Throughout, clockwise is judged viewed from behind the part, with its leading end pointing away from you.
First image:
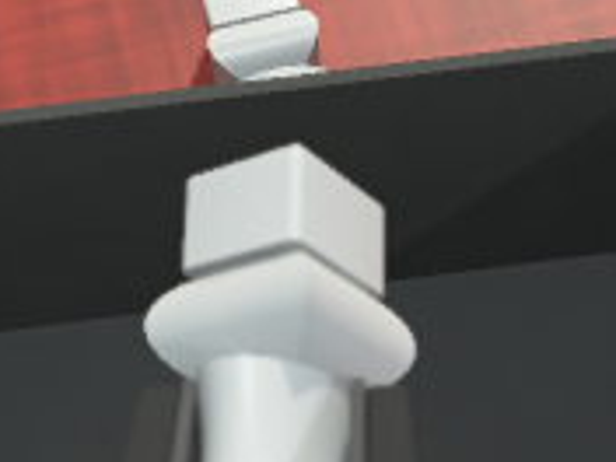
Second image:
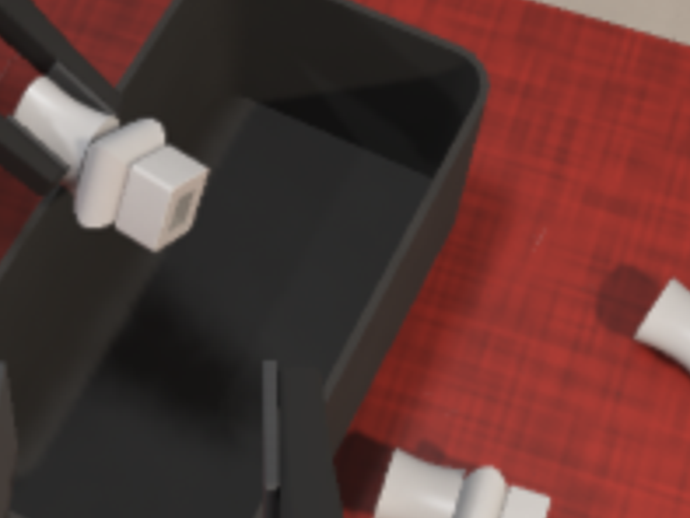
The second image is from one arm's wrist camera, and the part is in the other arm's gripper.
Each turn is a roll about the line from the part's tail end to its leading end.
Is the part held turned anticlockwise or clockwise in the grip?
anticlockwise
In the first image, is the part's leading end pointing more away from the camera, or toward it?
away
